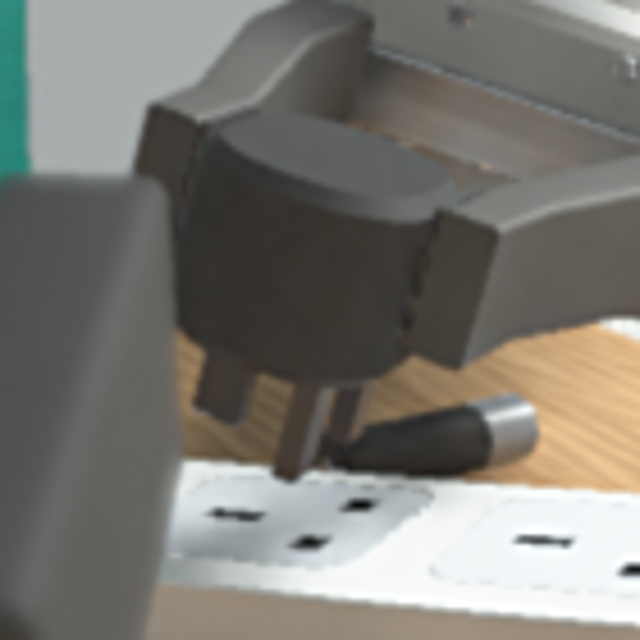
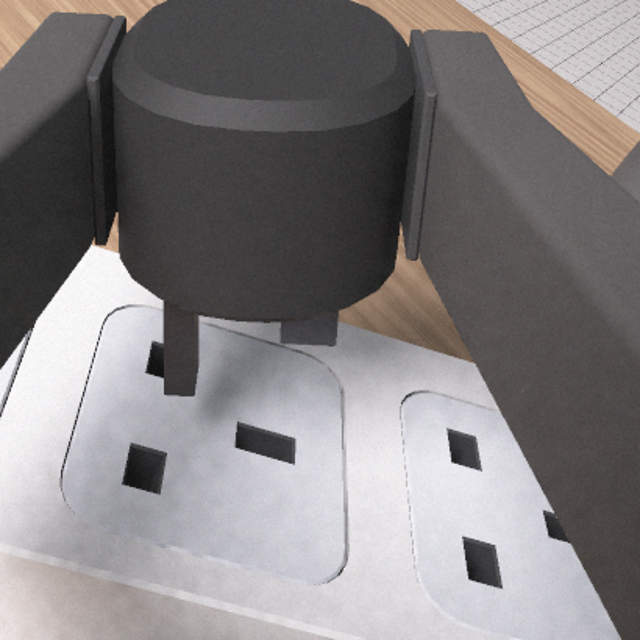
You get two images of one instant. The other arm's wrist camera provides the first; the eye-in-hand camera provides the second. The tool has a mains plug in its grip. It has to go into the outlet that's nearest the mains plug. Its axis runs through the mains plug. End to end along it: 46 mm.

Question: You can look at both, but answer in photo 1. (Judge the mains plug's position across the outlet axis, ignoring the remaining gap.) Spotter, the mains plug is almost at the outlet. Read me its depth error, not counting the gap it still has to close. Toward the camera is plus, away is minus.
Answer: +4 mm
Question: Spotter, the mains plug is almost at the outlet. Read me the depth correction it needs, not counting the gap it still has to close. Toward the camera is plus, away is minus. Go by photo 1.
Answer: -4 mm
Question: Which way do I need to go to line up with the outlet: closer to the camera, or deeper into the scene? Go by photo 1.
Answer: Deeper into the scene.
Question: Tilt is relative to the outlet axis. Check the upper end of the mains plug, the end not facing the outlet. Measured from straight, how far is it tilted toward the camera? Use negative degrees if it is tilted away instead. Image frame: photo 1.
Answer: 9°
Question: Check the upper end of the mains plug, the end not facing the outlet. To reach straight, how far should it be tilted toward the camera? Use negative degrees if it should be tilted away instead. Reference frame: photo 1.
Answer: -9°
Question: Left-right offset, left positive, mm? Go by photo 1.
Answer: 2 mm
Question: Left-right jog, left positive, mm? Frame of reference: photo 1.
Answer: -2 mm
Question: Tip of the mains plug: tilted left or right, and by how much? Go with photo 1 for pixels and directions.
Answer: Left by 15°
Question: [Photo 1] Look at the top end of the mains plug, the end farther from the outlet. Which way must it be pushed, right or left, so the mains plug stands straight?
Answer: Left
